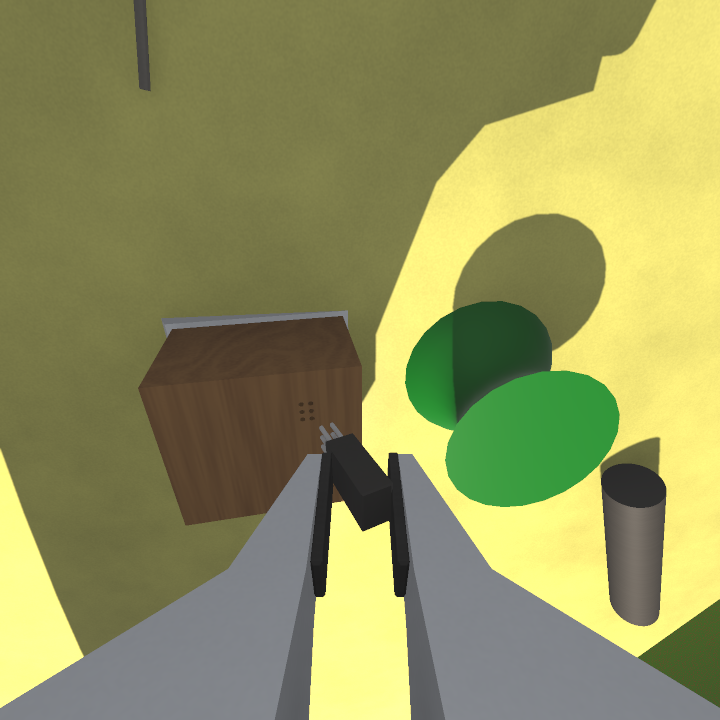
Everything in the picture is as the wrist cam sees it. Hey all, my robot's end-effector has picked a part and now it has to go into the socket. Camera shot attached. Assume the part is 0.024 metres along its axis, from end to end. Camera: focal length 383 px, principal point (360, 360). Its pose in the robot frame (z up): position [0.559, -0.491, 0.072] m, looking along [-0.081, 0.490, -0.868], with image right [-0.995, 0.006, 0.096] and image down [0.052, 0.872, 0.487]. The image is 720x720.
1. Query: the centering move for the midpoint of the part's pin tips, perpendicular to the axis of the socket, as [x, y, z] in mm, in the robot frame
[3.9, 6.0, 0.3]
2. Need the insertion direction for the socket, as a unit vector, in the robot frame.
[0.09, 0.00, -1.00]
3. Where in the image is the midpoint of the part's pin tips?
(327, 435)
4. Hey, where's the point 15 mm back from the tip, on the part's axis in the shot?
(355, 475)
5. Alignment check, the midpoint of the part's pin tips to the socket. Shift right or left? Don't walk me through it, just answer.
Left
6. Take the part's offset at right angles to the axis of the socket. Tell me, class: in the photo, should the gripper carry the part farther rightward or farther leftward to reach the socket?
It should carry it farther leftward.
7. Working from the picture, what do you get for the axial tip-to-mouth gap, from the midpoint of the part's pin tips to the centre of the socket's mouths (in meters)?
0.0179 m
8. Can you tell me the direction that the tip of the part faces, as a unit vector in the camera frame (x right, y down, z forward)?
[-0.43, -0.36, 0.83]
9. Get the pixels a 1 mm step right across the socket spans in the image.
3.7
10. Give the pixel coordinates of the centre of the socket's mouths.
(306, 411)
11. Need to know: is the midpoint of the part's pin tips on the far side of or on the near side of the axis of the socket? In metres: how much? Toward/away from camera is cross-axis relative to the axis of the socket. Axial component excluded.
Near side, 0.0058 m
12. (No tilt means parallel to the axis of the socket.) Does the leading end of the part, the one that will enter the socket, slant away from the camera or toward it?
away
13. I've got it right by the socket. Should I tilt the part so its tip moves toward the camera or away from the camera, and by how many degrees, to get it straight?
Tip toward the camera, 4°
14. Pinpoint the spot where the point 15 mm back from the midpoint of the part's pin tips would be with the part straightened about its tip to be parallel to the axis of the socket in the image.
(335, 486)
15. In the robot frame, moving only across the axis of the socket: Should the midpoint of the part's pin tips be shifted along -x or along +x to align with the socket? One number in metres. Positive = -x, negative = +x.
-0.0039
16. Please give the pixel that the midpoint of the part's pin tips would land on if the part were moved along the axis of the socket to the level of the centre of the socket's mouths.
(319, 391)
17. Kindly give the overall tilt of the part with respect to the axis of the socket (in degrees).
16°
